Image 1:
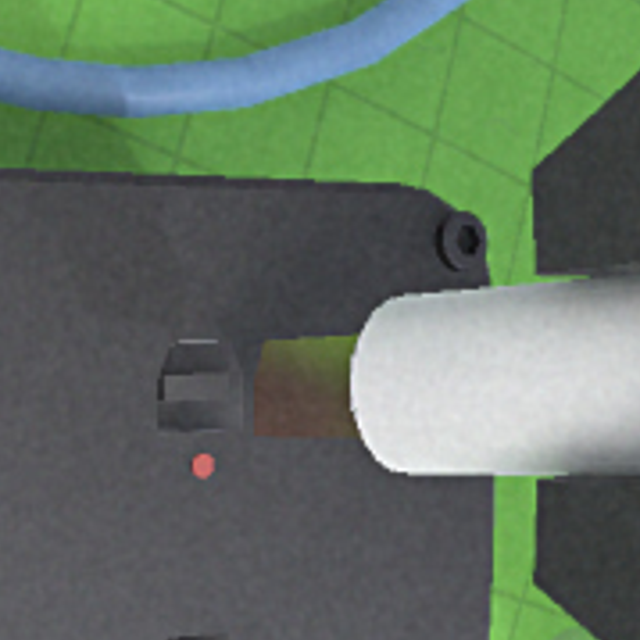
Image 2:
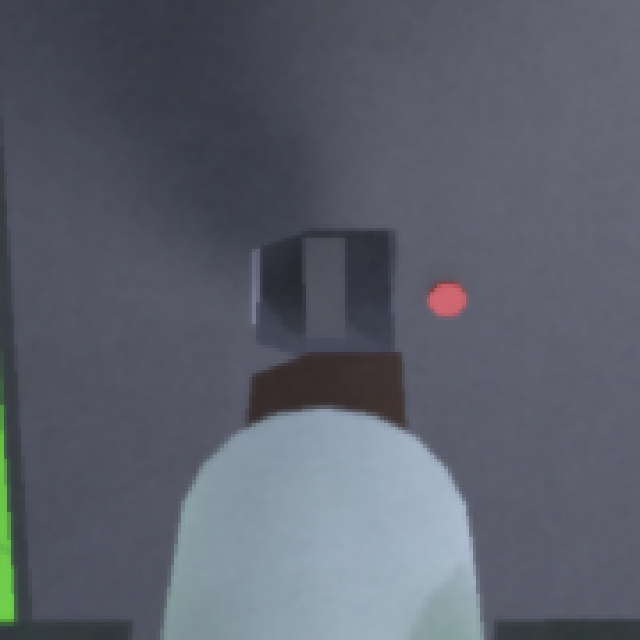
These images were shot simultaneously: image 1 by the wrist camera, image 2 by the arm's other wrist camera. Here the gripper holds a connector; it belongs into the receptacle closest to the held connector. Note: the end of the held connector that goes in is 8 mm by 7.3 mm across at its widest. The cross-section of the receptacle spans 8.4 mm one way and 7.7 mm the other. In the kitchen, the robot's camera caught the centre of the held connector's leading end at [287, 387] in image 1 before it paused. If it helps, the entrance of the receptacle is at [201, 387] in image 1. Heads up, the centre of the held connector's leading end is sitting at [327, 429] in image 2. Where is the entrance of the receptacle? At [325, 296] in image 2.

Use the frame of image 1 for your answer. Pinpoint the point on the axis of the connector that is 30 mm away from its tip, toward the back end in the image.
[612, 375]
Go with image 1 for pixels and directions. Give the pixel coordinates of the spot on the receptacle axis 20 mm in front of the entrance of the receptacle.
[329, 388]
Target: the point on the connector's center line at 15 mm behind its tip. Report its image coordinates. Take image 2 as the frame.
[323, 583]
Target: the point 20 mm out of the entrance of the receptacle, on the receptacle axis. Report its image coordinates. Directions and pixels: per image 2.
[329, 556]
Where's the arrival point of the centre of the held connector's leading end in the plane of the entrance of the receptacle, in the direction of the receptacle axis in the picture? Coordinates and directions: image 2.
[324, 280]
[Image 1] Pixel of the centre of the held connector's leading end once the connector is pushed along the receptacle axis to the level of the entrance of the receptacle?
[212, 386]
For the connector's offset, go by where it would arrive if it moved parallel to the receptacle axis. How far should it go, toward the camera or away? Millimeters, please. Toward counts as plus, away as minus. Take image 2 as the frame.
-1.0 mm
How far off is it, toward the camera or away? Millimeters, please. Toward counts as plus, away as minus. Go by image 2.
+1.0 mm
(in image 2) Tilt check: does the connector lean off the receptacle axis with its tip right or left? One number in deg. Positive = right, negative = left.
1
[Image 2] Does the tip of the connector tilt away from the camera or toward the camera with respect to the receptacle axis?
Away
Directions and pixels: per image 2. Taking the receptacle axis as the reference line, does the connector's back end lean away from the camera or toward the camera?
Toward
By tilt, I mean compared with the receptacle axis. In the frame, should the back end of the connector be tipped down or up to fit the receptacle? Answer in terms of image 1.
down
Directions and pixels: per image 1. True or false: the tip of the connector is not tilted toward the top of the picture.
True
